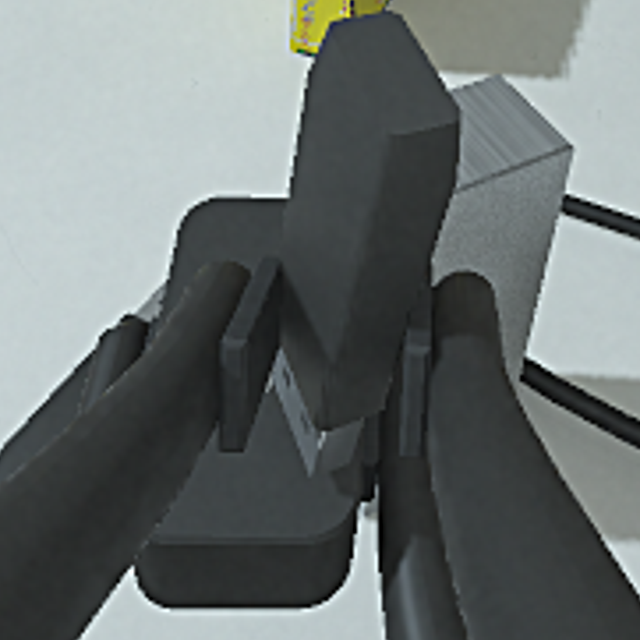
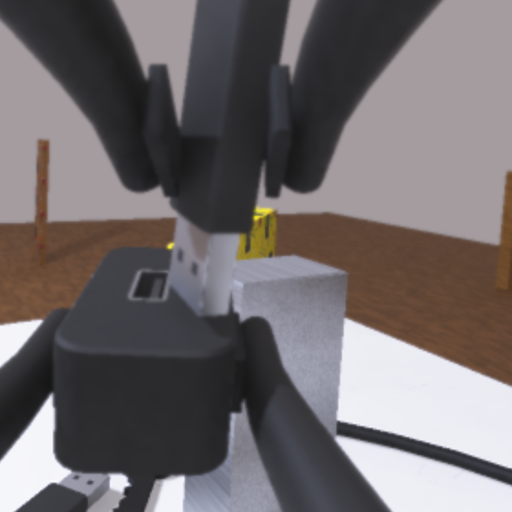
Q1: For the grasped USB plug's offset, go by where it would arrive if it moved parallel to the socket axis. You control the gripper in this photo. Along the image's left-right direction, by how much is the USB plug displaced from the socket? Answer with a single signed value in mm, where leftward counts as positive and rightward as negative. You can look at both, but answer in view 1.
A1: -6.7 mm
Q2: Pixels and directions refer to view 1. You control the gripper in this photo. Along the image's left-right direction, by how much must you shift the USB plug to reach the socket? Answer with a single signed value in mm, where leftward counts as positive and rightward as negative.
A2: +6.7 mm
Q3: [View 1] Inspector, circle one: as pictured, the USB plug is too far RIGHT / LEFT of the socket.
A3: Right
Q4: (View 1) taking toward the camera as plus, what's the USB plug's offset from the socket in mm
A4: +11.4 mm
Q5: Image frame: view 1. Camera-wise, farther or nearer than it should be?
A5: Nearer
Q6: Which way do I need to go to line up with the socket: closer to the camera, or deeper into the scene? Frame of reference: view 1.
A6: Deeper into the scene.
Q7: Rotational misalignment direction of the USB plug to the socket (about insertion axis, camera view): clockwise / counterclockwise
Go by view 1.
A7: counterclockwise
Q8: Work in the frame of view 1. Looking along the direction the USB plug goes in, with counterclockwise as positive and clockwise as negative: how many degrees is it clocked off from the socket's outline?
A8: 25°
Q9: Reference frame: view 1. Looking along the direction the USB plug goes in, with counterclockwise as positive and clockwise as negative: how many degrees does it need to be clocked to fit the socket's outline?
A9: -25°
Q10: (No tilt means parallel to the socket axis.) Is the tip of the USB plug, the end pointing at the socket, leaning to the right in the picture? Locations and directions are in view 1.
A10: No
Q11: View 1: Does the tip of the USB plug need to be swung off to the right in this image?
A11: Yes.
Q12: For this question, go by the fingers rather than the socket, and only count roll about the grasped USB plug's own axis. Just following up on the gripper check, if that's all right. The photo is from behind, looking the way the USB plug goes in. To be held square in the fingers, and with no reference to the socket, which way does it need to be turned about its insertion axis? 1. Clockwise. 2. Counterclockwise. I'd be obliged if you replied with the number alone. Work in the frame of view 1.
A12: 1
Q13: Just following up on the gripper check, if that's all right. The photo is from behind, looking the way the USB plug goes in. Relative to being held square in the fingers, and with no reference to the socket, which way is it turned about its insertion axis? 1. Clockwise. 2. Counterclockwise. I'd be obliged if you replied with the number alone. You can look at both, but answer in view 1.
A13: 2
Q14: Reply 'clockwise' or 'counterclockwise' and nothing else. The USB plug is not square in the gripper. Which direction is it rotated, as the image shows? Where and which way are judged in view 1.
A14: counterclockwise
